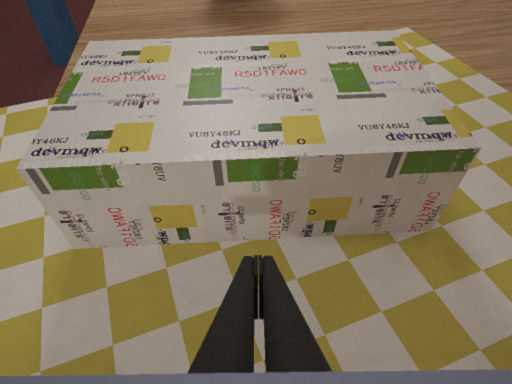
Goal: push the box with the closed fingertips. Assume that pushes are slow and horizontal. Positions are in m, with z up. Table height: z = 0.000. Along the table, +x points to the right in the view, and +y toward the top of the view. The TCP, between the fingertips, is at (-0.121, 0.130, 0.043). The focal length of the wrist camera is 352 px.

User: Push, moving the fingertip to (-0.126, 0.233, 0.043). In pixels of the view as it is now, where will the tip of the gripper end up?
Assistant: (247, 109)

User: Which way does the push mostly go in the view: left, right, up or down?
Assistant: up

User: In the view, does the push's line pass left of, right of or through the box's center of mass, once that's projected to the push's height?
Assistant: Through it

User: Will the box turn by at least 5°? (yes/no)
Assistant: no

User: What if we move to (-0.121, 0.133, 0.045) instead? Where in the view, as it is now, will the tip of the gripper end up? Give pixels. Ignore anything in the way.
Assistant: (258, 264)

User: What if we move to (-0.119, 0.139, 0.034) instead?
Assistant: (261, 266)

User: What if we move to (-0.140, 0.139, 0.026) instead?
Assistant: (212, 275)

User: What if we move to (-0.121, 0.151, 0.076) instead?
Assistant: (257, 171)
